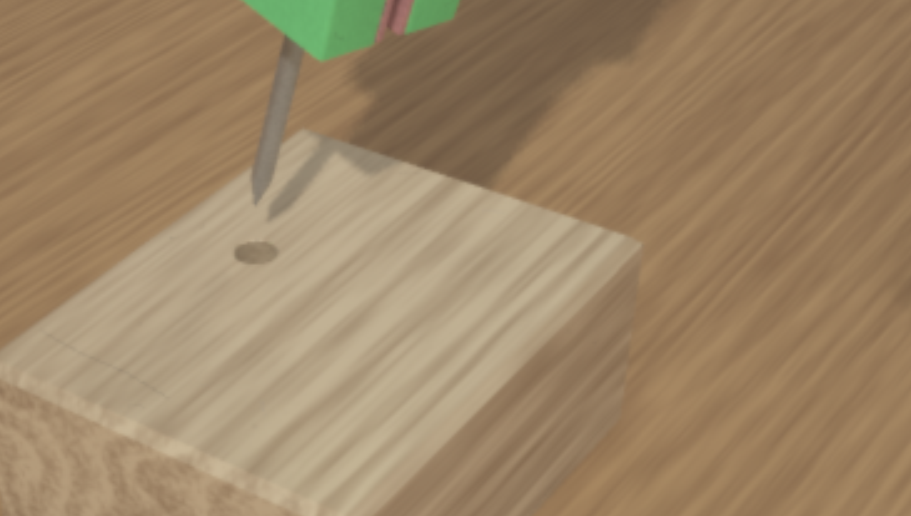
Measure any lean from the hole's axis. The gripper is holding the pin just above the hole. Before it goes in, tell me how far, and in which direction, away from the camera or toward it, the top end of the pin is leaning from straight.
5 degrees, toward the camera
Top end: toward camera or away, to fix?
away
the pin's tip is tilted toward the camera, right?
no
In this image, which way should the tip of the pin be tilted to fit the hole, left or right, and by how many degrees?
Right, 13 degrees
